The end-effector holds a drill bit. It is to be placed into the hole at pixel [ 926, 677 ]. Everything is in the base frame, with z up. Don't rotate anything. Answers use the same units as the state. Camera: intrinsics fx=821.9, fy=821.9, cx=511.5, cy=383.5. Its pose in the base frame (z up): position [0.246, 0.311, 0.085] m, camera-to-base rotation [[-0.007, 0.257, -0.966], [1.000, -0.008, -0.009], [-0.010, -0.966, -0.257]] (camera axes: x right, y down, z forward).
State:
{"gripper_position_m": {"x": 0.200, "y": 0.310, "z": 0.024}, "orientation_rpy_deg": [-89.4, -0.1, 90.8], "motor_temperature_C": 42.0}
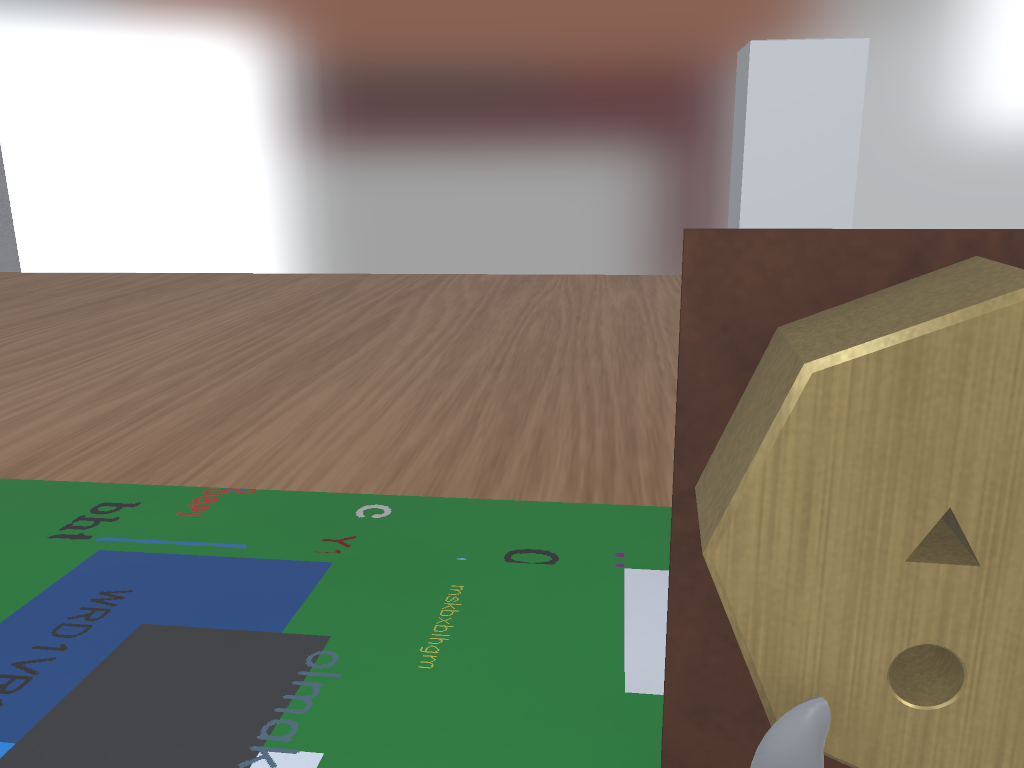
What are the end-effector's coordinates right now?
{"x": 0.200, "y": 0.310, "z": 0.024}

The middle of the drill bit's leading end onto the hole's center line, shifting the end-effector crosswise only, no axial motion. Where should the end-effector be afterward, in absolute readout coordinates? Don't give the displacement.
{"x": 0.202, "y": 0.322, "z": 0.030}

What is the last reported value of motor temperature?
42.0 C
